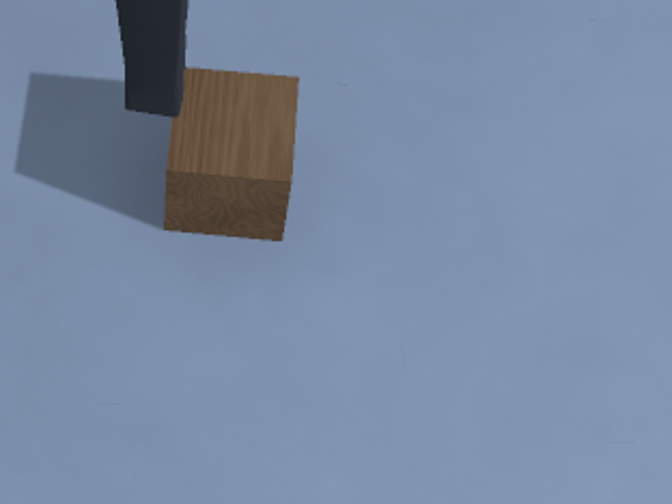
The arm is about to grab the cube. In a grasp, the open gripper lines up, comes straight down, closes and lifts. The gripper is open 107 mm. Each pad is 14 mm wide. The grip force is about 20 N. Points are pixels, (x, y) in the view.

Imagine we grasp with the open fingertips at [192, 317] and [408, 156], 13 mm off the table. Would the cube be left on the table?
Yes.
